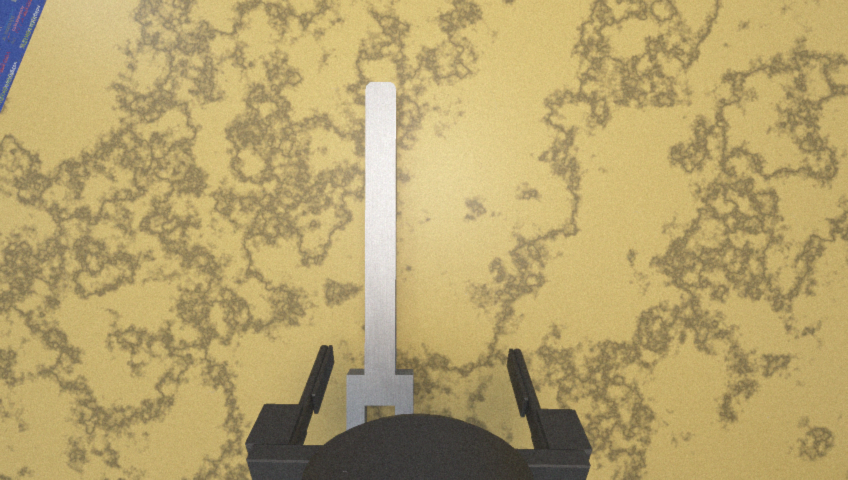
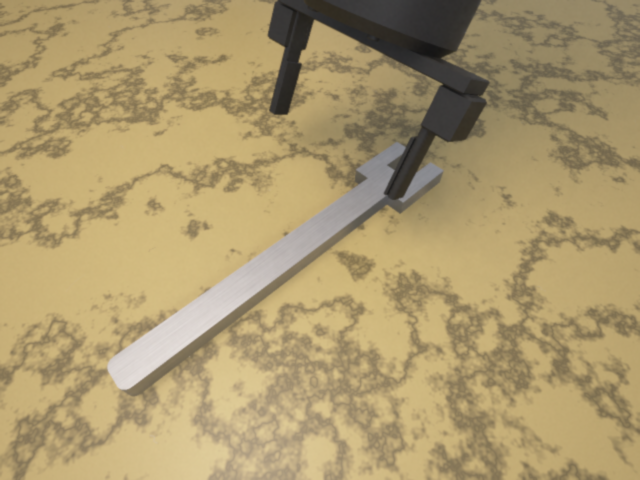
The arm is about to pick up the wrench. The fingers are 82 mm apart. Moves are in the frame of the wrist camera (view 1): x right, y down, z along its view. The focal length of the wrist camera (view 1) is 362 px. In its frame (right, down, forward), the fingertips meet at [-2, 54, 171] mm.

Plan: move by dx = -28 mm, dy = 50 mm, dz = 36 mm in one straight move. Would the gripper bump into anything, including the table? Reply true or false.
true

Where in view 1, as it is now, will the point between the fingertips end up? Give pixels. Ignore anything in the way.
[373, 422]

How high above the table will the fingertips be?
-5 mm
